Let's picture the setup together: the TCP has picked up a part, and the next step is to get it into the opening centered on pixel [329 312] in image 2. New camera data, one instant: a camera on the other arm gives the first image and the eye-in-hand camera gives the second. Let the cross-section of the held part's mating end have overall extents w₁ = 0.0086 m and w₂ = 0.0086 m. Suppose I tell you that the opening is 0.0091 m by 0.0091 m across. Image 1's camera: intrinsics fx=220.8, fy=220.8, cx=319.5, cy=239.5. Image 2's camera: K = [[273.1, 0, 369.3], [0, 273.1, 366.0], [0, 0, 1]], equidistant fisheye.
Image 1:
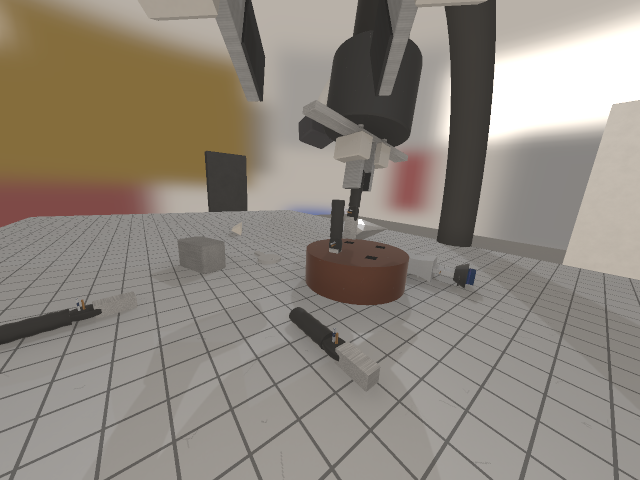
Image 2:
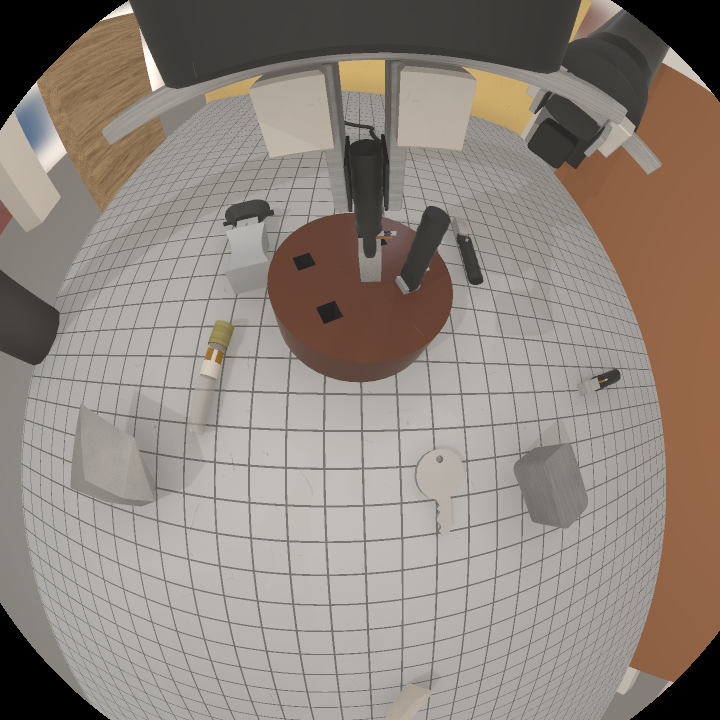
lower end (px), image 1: [349, 238]
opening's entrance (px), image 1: [349, 242]
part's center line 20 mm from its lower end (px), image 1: [352, 217]
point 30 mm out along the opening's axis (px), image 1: [351, 214]
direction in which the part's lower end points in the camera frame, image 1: [-0.14, 0.99, 0.08]
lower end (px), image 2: [370, 274]
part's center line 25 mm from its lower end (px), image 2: [369, 235]
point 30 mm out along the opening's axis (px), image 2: [330, 268]
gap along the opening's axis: 9.2 mm
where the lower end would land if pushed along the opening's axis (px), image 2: [367, 286]
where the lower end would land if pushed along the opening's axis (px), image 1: [348, 248]
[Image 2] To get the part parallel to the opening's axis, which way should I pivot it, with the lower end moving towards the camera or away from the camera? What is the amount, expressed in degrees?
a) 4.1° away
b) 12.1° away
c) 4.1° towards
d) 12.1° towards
c
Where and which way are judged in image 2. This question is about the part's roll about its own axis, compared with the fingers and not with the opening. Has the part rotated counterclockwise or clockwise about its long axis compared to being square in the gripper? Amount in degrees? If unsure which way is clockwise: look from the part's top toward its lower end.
0.0°
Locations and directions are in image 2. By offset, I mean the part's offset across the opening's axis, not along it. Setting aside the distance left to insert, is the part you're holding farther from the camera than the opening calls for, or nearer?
Farther
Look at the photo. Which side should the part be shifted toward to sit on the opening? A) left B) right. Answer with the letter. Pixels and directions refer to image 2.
A
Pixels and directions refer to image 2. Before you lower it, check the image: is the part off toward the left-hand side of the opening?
No
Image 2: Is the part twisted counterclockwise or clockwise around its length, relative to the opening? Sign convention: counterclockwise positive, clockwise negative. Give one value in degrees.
-25.5
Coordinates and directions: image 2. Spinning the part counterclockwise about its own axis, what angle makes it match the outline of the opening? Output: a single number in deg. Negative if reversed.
25.5
